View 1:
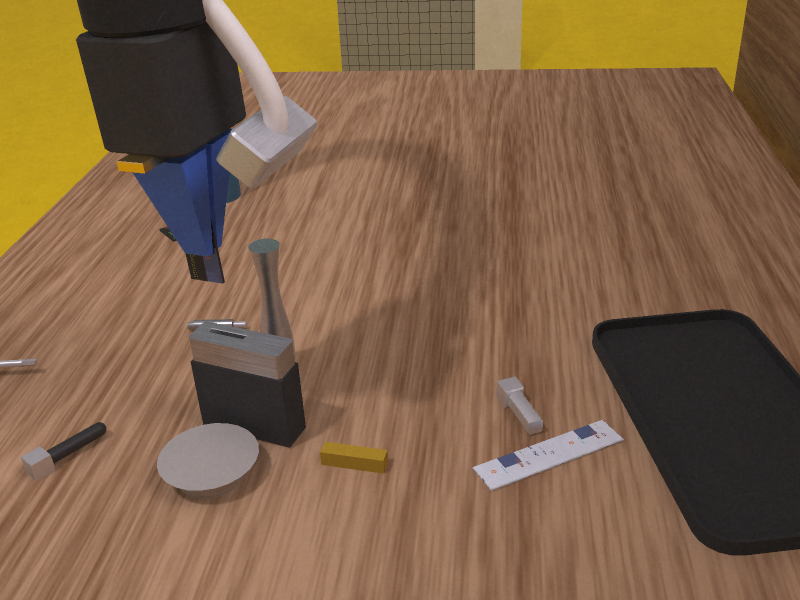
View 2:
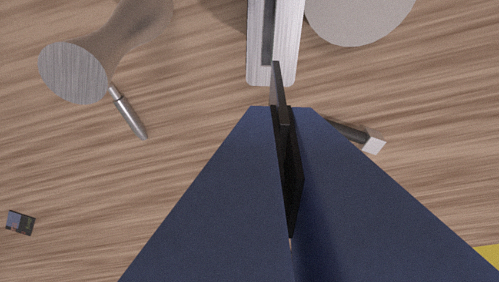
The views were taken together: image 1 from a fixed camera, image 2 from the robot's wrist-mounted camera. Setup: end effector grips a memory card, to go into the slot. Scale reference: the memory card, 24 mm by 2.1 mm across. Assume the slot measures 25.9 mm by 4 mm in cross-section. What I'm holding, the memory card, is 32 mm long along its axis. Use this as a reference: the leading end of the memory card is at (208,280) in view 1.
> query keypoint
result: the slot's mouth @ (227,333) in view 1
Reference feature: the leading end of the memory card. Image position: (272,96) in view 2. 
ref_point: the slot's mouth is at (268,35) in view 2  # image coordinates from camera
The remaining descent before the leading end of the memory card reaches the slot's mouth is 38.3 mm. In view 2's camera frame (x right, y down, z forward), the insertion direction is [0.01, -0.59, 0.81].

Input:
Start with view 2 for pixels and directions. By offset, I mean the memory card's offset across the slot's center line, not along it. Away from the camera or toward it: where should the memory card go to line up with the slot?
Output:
Toward it
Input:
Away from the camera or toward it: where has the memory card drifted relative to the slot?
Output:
Away from it
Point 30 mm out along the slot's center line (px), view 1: (220,293)
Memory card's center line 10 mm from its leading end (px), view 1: (205,266)
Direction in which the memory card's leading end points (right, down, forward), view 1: [0.08, 0.86, 0.50]
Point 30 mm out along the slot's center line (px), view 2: (272,63)
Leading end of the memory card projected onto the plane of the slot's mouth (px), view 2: (267,53)
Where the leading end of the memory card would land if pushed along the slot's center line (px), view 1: (217,331)
